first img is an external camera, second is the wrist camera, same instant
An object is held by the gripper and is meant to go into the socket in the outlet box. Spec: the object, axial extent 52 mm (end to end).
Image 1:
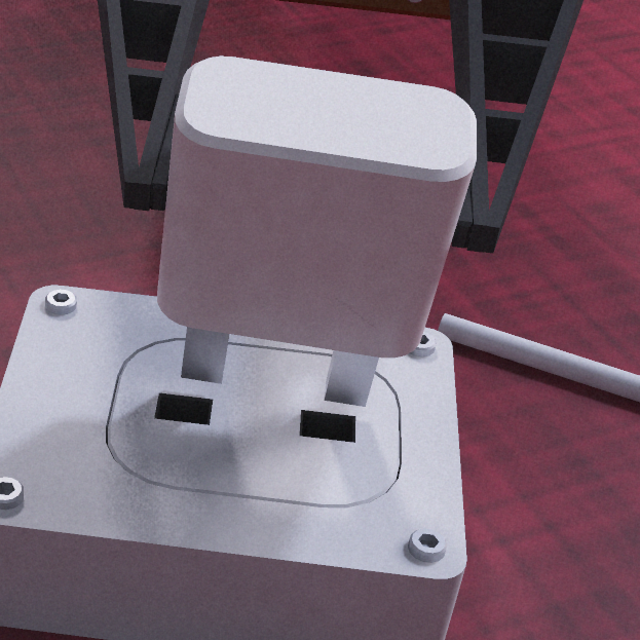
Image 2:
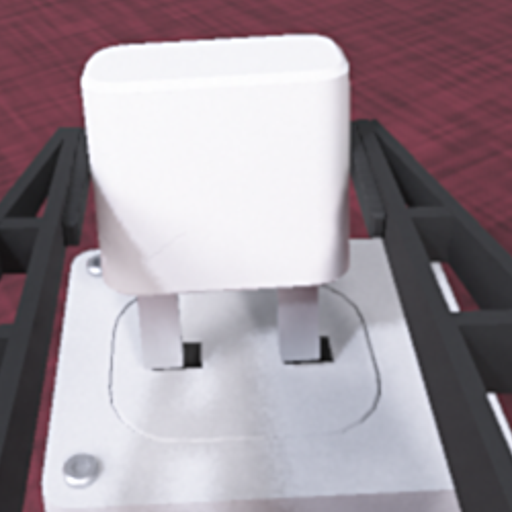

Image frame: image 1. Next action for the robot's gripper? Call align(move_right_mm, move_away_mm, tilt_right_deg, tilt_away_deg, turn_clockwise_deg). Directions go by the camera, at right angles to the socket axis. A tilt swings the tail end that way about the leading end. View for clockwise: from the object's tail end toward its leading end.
align(-2.0, -4.4, -2, 8, -1)
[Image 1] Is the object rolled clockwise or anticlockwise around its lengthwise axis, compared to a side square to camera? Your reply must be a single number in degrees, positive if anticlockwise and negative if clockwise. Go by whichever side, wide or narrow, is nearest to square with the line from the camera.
3
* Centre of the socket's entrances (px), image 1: [255, 417]
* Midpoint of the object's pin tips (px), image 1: [273, 384]
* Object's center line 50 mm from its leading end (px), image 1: [326, 122]
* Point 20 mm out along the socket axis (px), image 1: [269, 312]
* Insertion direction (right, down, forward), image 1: [-0.05, 0.76, 0.65]
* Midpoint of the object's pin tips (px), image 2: [231, 358]
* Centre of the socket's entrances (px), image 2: [242, 352]
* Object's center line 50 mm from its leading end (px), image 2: [214, 69]
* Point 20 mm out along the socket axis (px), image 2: [242, 259]
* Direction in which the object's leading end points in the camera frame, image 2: [0.06, 0.95, 0.32]
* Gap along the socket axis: 3 mm
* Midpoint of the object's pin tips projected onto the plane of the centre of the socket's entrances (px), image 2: [231, 373]
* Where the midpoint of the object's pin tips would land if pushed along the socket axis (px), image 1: [271, 400]
